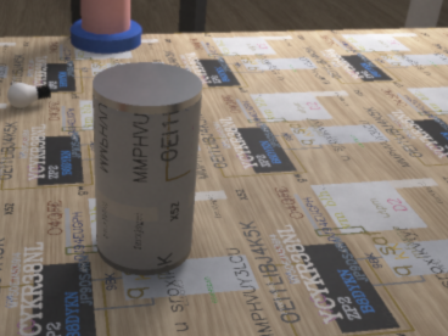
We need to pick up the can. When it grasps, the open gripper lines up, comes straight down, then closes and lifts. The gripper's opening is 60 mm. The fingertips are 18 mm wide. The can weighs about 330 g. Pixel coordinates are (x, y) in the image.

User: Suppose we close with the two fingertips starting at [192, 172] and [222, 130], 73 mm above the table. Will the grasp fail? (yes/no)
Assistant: yes
